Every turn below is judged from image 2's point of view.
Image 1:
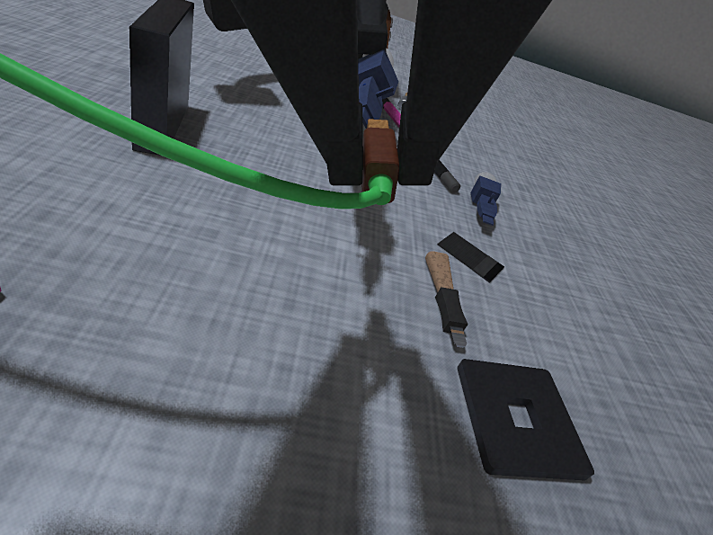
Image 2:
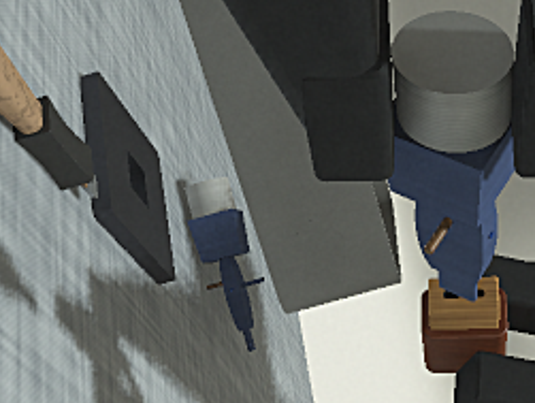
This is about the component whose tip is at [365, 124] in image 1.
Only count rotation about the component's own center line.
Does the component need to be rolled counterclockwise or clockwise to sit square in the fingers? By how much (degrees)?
30° counterclockwise

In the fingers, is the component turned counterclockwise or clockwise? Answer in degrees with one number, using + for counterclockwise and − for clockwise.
-30
